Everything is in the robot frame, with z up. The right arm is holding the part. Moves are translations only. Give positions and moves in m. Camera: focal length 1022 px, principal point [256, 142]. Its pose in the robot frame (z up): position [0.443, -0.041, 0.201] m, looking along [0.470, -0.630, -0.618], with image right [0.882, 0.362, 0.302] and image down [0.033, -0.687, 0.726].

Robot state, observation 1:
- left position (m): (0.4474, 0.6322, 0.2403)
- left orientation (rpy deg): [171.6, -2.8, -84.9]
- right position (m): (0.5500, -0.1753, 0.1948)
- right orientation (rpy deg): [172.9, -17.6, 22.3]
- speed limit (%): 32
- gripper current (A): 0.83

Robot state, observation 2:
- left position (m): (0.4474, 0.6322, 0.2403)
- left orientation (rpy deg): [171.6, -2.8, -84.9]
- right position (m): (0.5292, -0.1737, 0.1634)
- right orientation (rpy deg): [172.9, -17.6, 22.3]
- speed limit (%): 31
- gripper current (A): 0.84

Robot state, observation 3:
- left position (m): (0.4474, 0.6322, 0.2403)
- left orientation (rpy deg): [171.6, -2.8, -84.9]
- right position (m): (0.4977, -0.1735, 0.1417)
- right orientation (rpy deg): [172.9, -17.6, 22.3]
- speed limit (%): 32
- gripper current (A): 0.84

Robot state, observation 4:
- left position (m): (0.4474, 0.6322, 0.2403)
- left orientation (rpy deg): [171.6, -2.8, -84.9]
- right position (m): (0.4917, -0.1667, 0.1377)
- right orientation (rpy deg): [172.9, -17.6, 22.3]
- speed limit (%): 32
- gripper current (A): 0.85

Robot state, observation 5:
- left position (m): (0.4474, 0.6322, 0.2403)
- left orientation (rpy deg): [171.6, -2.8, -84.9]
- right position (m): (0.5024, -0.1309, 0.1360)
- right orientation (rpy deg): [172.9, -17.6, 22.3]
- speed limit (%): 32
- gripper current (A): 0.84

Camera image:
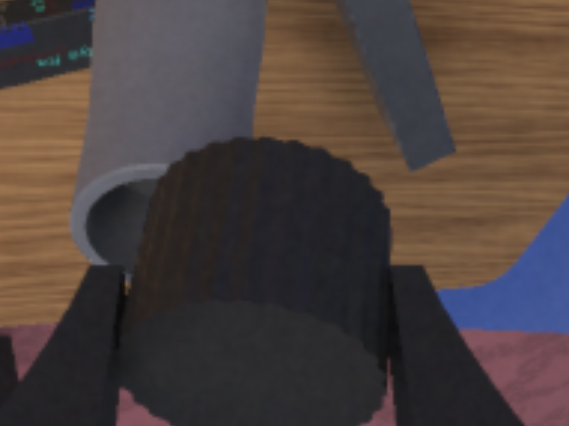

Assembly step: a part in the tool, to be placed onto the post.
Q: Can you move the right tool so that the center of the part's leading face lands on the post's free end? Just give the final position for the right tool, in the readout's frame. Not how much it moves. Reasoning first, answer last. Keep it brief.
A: Now at (0.5024, -0.1309, 0.1360)
Move by (-0.0093, -0.0120, -0.0080)
x: 0.5024 - 0.0093 = 0.4931
y: -0.1309 - 0.0120 = -0.1429
z: 0.1360 - 0.0080 = 0.1280
Answer: (0.4931, -0.1429, 0.1280)
